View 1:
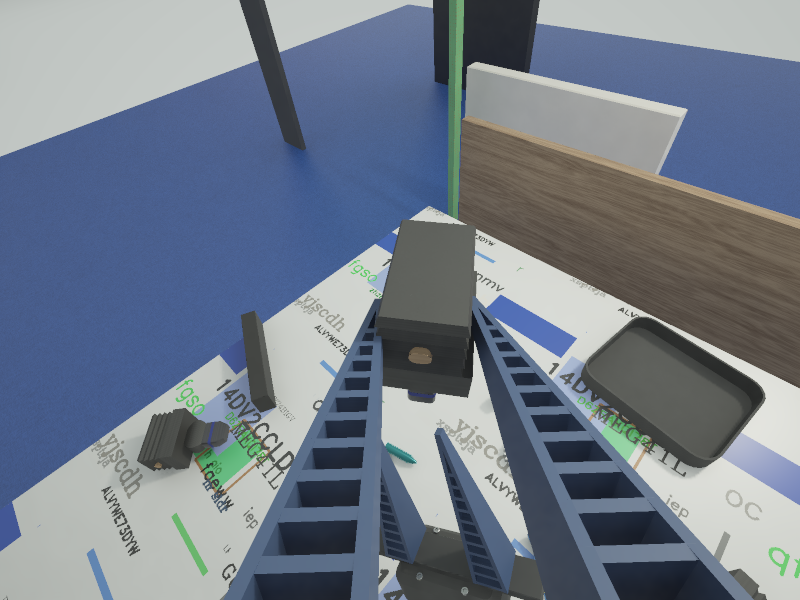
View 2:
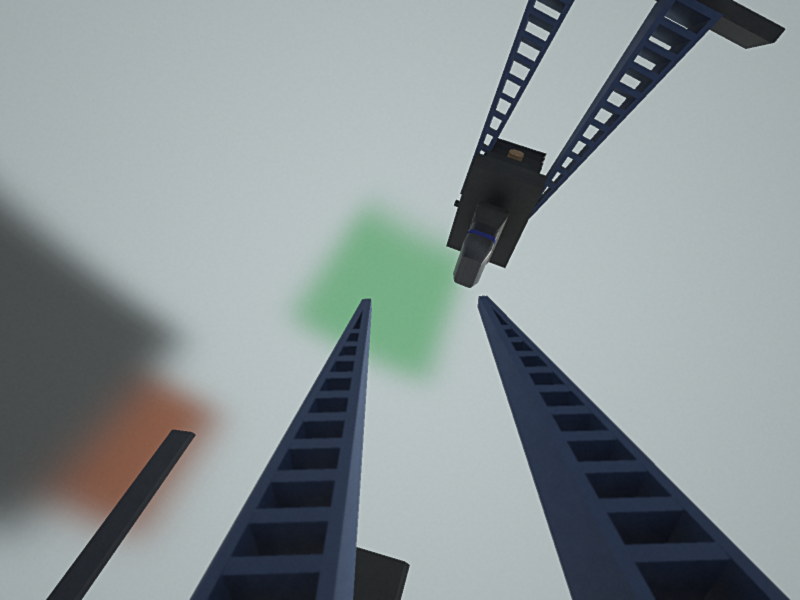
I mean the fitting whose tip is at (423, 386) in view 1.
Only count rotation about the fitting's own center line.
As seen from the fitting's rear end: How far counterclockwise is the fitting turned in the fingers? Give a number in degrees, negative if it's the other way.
-10.5

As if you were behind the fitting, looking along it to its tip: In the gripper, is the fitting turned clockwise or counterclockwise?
clockwise

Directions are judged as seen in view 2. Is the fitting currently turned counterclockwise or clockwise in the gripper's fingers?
counterclockwise
